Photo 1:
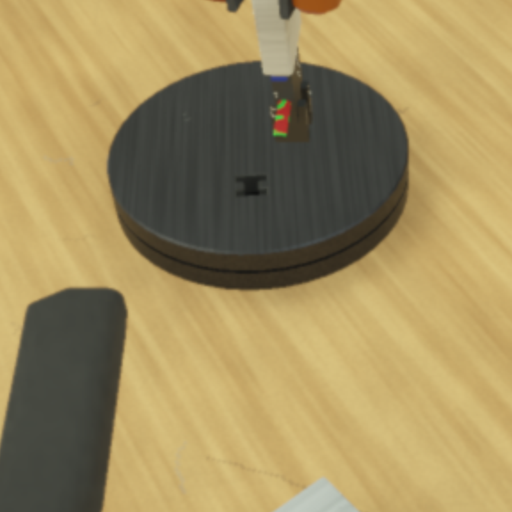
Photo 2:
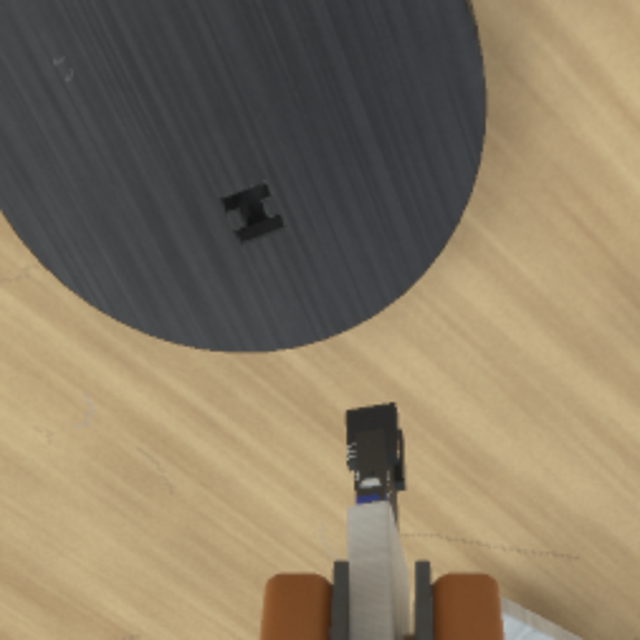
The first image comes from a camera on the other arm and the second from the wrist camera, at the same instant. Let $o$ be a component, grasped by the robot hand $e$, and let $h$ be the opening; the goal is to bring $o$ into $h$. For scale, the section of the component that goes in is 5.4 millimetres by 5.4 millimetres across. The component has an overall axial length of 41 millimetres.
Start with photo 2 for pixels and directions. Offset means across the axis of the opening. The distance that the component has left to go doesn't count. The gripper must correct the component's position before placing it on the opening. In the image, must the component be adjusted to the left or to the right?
To the left
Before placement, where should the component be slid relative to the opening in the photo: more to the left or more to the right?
It should be slid more to the left.
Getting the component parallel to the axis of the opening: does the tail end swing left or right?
left
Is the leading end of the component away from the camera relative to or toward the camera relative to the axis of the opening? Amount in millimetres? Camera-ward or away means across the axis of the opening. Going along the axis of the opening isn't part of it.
10.9 mm away
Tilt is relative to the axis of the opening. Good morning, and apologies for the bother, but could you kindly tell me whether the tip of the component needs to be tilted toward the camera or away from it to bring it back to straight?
Away
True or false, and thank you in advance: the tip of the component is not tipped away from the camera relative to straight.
True
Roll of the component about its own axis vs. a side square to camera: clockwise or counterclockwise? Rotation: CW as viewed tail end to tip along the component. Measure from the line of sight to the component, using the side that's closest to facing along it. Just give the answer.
counterclockwise
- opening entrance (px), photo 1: (251, 184)
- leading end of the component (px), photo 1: (294, 130)
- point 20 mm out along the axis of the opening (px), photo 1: (240, 96)
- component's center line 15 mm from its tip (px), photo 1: (284, 60)
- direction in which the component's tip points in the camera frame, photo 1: [0.06, 0.53, 0.84]
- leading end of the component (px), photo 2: (375, 423)
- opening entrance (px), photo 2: (253, 214)
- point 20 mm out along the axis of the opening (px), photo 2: (239, 296)
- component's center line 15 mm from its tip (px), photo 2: (378, 523)
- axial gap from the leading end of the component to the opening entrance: 24.9 mm
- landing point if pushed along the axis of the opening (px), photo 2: (376, 312)
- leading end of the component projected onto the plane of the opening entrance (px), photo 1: (304, 243)
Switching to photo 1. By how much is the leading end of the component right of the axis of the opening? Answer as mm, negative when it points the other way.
8.3
